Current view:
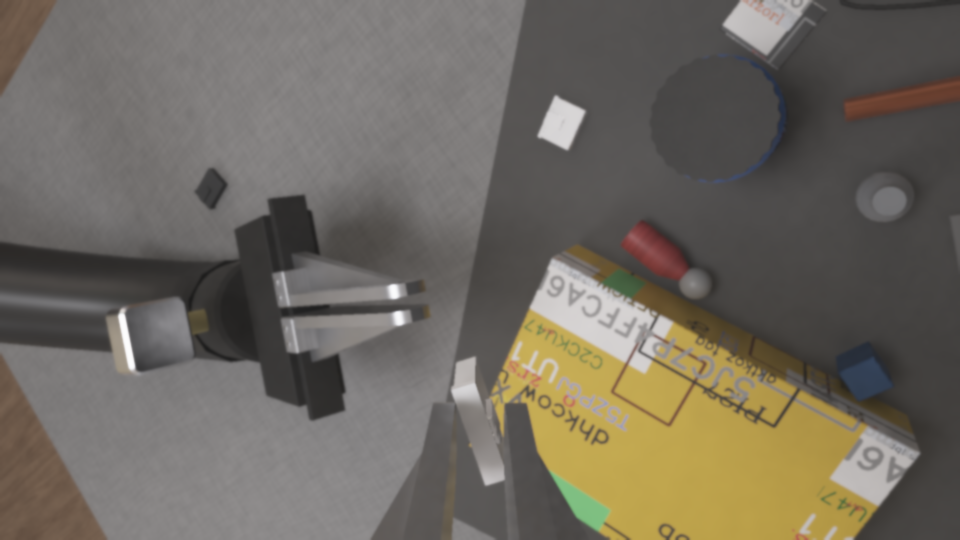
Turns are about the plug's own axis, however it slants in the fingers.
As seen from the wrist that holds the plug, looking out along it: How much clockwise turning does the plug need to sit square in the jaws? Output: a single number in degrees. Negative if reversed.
18
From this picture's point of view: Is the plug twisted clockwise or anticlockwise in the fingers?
anticlockwise
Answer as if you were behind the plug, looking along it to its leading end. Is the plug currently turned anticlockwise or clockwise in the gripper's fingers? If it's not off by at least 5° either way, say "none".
anticlockwise
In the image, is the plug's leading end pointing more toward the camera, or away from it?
away
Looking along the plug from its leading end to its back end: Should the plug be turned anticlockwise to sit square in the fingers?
yes
